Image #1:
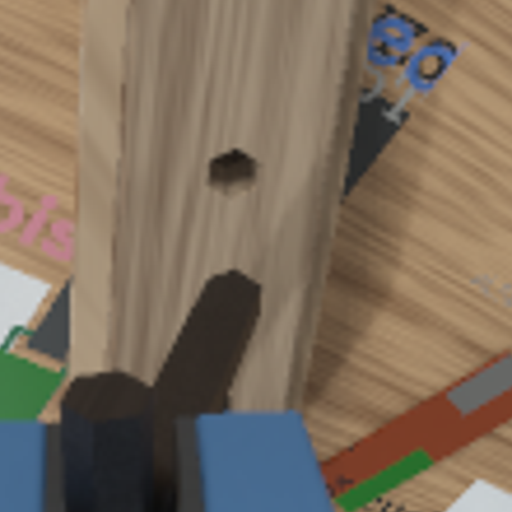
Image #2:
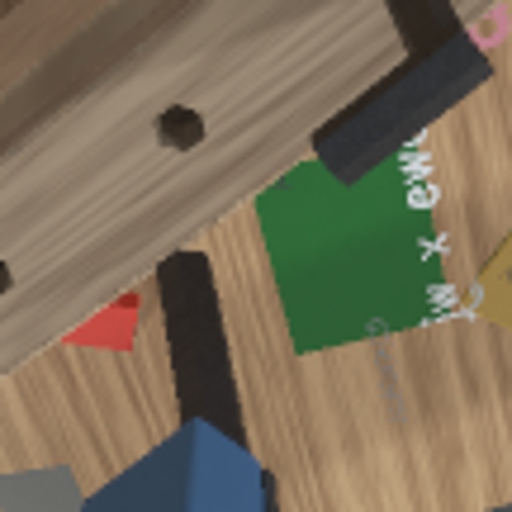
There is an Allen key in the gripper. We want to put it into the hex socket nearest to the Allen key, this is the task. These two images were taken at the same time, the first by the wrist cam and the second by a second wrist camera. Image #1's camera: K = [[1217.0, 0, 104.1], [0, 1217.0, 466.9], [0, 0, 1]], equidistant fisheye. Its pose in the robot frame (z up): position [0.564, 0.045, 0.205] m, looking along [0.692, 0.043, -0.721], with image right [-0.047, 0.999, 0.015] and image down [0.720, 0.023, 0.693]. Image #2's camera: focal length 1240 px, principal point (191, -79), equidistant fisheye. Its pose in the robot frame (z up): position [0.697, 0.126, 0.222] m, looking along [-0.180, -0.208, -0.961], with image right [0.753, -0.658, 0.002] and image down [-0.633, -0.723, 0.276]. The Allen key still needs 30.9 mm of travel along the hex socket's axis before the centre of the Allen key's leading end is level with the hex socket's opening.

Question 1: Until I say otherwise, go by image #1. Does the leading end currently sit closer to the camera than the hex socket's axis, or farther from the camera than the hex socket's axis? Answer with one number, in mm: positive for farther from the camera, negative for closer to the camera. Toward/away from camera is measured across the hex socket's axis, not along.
-2.7
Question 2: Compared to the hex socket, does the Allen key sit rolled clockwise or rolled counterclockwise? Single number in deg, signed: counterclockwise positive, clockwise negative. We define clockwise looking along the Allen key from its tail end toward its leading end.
5
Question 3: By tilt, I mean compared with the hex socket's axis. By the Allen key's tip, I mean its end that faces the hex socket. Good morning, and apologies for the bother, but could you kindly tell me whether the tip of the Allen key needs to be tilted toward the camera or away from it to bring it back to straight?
Toward
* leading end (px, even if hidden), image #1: (234, 294)
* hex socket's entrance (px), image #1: (233, 174)
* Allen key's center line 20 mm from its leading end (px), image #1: (192, 387)
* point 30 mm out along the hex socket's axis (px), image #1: (259, 304)
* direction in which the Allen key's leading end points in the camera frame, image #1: [0.30, -0.58, 0.76]
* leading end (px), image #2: (183, 265)
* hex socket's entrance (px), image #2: (179, 128)
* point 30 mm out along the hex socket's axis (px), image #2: (177, 235)
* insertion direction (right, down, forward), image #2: [0.00, -0.28, 0.96]
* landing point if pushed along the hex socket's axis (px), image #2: (184, 151)
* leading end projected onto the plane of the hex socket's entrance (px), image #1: (211, 161)
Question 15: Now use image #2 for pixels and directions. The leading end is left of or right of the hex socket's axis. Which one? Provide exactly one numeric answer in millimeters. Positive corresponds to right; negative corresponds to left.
0.8
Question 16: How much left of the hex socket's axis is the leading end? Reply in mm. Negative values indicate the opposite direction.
-0.8
